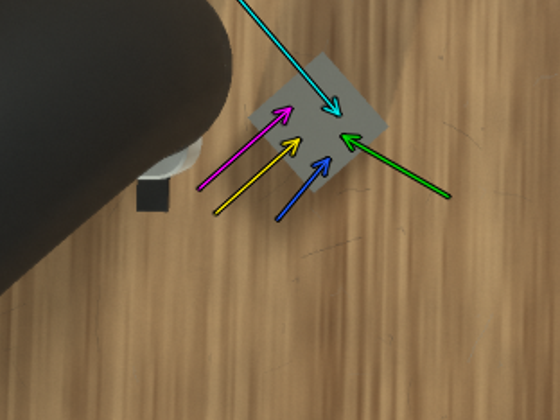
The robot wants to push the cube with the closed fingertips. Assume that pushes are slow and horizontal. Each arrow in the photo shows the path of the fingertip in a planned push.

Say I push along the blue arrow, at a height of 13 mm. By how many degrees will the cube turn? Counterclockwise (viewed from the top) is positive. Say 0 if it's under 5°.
34
